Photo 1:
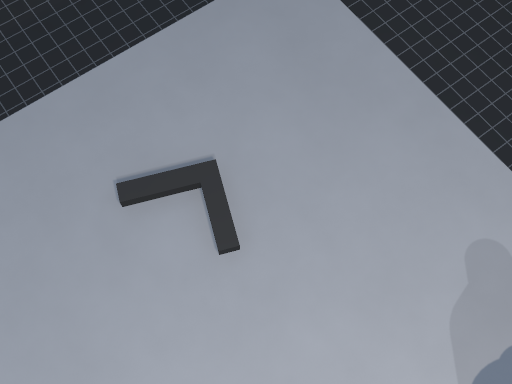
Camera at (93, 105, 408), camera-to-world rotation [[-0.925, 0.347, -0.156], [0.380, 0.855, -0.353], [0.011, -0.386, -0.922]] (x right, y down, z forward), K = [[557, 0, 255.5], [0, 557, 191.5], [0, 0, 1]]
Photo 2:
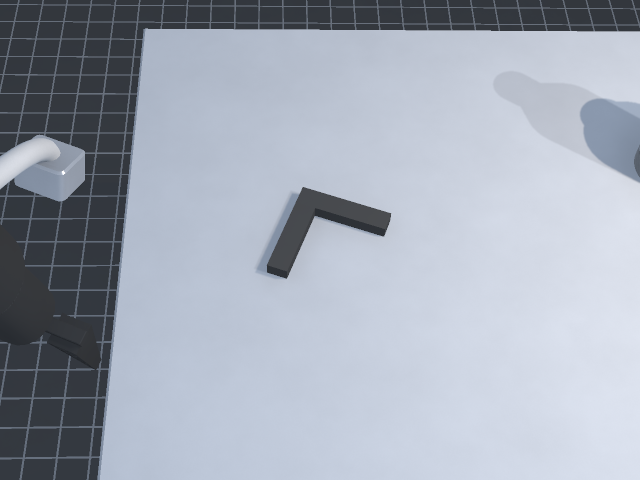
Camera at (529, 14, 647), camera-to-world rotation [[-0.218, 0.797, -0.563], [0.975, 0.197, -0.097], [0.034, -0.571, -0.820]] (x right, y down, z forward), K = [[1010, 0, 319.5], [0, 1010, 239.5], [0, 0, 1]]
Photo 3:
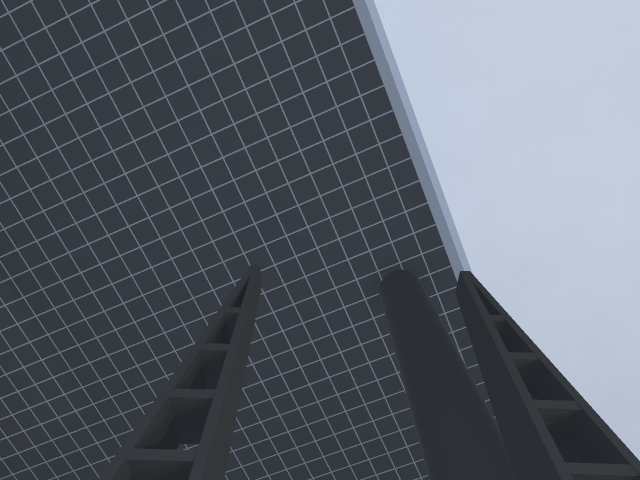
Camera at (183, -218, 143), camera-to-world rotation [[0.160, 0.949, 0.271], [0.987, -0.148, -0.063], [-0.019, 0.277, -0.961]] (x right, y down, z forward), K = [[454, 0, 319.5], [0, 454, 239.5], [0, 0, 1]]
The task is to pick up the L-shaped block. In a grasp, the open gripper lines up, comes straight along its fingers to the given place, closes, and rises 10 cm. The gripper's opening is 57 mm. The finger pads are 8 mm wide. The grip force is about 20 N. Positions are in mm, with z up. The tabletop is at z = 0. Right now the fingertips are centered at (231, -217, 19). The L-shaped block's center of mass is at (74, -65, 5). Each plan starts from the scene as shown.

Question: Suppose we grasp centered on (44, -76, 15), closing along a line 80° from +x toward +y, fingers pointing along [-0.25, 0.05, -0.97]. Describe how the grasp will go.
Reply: The fingers miss it, and close on air.

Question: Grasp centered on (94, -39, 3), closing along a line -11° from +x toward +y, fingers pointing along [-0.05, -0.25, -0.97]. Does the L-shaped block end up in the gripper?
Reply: No

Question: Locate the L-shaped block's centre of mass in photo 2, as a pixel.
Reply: (319, 224)

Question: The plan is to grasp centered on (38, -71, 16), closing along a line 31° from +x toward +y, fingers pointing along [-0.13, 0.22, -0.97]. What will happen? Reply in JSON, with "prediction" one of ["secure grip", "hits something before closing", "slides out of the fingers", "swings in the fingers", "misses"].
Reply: {"prediction": "misses"}

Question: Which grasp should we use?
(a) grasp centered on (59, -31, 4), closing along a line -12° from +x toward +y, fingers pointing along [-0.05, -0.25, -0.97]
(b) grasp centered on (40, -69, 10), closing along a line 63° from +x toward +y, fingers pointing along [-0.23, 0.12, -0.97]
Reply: (a)

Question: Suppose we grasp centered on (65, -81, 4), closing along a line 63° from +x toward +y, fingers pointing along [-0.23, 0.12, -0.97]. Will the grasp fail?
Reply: No.

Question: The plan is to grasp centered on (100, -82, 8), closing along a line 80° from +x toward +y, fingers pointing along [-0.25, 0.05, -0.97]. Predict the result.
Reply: It's held firmly, and lifts cleanly.

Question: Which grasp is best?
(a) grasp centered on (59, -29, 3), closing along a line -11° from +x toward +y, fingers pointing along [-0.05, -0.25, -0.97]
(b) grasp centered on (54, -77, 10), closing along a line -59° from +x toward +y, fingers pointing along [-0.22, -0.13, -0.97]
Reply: (a)

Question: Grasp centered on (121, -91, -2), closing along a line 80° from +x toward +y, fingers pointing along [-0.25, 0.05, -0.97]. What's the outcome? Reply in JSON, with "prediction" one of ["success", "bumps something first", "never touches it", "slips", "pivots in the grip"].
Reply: {"prediction": "bumps something first"}

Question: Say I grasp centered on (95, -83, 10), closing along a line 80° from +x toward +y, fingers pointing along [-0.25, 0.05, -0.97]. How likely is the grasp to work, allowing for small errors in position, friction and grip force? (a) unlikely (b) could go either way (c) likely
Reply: b
